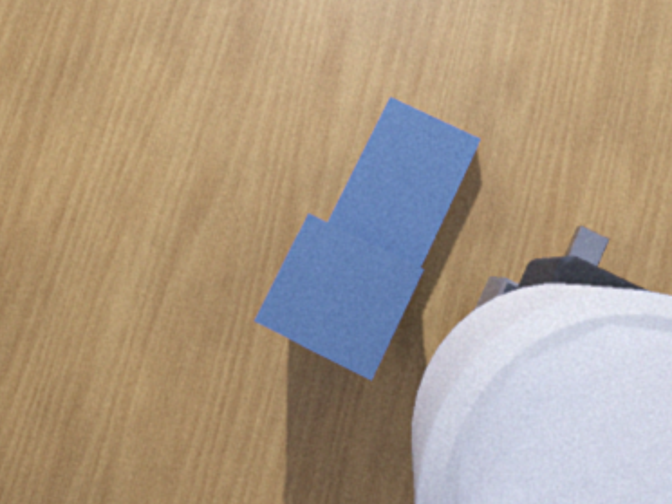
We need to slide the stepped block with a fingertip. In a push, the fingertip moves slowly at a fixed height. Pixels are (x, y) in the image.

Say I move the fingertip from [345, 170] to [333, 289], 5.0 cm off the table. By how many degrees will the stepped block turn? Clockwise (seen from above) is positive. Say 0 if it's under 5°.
-22
